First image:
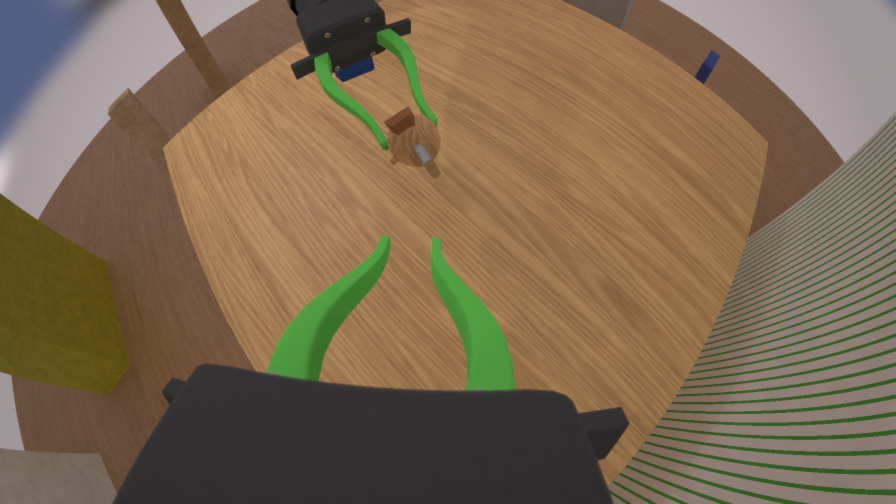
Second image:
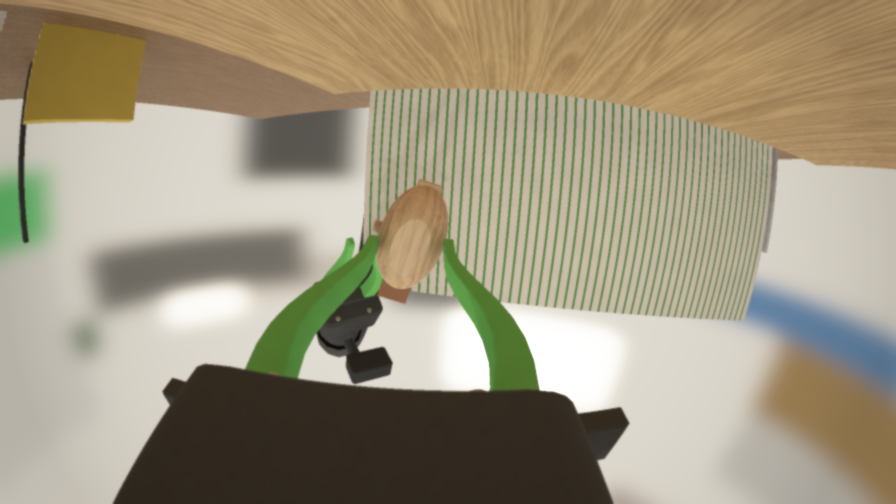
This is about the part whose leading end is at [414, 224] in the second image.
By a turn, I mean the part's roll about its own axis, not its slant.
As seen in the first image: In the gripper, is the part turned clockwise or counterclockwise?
Counterclockwise
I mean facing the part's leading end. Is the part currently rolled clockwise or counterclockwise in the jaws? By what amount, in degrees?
Counterclockwise, 16 degrees
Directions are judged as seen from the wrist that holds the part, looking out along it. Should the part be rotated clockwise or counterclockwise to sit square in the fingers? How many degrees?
Counterclockwise, 16 degrees
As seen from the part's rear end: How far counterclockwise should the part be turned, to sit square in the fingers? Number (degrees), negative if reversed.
16
